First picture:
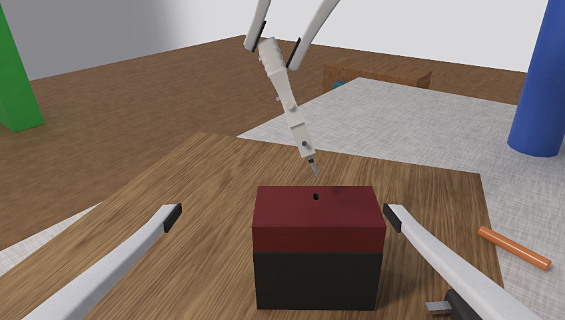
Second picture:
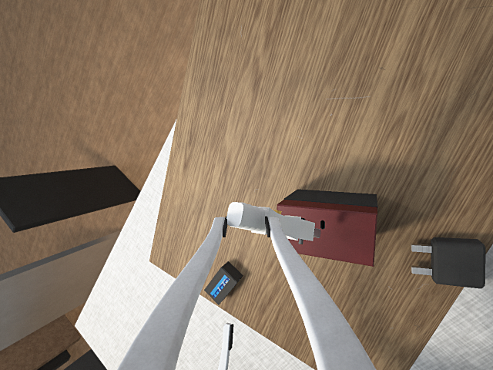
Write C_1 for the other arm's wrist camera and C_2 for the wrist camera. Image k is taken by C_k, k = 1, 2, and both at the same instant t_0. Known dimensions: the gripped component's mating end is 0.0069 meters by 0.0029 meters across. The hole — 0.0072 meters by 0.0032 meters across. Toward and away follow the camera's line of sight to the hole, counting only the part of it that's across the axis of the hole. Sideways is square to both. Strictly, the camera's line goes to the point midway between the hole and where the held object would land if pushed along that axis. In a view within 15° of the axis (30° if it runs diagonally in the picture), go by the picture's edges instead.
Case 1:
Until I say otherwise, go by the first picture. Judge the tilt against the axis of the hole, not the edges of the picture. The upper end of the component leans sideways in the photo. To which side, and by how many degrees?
Left, 22.5°
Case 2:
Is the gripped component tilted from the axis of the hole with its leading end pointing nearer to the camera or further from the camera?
Nearer
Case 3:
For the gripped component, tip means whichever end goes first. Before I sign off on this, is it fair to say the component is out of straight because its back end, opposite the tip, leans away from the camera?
Yes
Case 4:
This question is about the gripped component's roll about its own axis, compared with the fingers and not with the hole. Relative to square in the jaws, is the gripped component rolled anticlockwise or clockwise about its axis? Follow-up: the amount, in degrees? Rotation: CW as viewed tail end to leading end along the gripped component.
Unclear from this view: somewhere between 30.0° clockwise and 0.0°. I'd look again from closer, or from another side.
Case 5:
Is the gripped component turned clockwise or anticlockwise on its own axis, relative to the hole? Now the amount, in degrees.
Hard to tell from this view: somewhere between 18.0° clockwise and 12.0° anticlockwise. A closer look or another angle would help.
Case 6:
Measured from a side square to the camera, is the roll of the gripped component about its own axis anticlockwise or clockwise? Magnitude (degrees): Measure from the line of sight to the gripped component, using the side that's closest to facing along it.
Hard to tell from this view: somewhere between 29.0° clockwise and 10.0° anticlockwise. A closer look or another angle would help.
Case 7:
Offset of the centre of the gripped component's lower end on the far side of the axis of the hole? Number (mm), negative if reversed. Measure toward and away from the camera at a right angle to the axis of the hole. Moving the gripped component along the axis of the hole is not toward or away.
-1.8
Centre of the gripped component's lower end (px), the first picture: (317, 176)
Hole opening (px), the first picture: (316, 196)
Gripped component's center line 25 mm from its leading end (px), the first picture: (302, 139)
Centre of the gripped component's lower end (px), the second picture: (319, 233)
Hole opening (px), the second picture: (322, 224)
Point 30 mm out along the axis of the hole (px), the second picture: (315, 237)
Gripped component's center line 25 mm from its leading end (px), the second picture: (300, 229)
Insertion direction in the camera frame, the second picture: [0.43, -0.16, 0.89]
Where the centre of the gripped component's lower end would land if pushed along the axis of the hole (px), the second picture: (322, 226)
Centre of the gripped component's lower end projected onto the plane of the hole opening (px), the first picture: (316, 198)
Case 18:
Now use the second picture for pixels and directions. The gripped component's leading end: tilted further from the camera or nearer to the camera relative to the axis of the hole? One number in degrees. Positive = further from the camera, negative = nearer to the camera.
12.3
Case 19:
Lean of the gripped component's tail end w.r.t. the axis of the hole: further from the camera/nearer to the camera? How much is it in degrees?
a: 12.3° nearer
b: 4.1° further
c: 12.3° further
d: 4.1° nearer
a
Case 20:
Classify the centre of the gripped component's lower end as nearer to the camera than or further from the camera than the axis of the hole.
Further
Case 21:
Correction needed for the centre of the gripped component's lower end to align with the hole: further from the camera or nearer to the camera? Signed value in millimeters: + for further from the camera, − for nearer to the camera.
-1.6
